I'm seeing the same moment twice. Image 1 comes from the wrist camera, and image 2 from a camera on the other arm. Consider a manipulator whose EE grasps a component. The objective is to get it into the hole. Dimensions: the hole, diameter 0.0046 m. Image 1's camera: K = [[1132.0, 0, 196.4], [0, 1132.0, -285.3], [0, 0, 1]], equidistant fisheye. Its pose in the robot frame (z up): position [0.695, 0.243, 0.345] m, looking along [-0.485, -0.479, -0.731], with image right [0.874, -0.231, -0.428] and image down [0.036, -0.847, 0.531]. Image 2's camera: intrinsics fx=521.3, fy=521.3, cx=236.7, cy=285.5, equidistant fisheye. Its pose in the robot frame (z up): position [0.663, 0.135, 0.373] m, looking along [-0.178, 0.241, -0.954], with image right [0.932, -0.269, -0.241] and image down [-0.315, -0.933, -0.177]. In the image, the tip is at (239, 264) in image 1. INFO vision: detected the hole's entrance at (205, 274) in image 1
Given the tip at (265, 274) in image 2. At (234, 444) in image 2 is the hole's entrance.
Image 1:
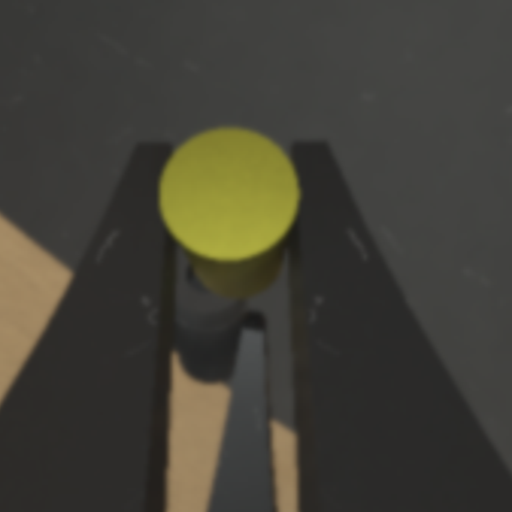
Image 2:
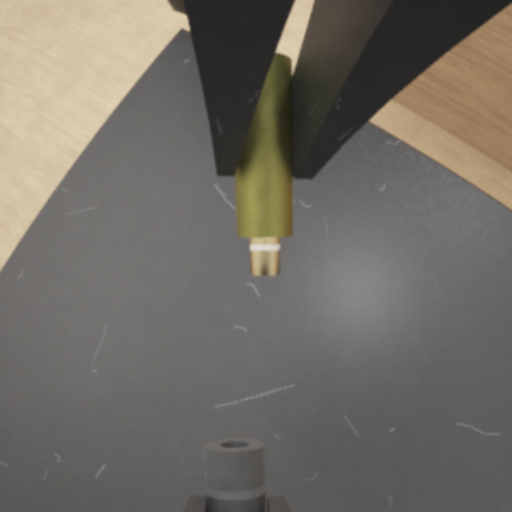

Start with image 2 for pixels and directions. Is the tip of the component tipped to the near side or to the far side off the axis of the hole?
Far side
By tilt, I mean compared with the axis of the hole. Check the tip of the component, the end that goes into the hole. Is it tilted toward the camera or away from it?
Away from it
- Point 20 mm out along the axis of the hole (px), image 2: (231, 320)
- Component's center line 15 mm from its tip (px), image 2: (263, 170)
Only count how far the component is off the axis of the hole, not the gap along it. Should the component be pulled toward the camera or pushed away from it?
pushed
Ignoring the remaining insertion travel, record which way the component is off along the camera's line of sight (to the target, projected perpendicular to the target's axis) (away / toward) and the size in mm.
Toward, 7.3 mm
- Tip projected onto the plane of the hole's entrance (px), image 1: (238, 340)
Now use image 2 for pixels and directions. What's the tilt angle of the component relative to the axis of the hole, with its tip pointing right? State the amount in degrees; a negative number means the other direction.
-1
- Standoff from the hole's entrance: 26.6 mm
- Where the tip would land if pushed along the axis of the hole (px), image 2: (269, 454)
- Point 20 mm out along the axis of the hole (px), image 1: (201, 210)
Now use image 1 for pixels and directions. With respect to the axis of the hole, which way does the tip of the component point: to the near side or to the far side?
Far side
